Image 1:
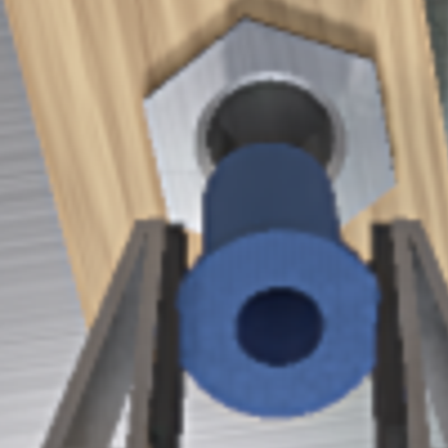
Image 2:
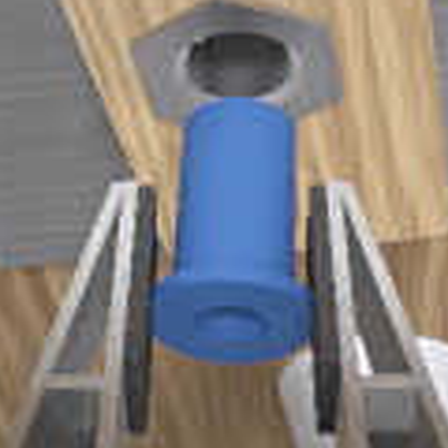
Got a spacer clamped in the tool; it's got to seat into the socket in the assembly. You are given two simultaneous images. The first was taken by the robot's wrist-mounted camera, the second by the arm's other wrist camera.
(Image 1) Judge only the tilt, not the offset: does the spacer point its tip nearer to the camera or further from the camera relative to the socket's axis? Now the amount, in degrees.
0 deg
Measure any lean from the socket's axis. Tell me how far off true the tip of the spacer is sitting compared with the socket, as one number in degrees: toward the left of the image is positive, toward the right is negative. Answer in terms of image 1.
2°
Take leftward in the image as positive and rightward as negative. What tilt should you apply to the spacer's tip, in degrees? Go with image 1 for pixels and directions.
-2°
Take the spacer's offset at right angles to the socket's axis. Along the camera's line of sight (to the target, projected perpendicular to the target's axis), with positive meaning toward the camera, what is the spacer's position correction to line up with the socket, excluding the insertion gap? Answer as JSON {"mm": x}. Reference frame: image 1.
{"mm": 2}
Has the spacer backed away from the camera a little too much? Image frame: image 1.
Yes
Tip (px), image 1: [268, 204]
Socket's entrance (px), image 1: [270, 144]
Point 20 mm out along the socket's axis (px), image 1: [269, 225]
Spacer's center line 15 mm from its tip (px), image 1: [274, 272]
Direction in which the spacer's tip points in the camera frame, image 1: [-0.04, -0.33, 0.94]
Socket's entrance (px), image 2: [238, 74]
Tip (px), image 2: [240, 132]
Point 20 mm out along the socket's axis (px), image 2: [238, 209]
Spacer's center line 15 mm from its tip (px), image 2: [234, 240]
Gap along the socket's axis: 11 mm
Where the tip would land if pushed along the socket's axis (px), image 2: [239, 63]
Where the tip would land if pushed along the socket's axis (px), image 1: [269, 163]
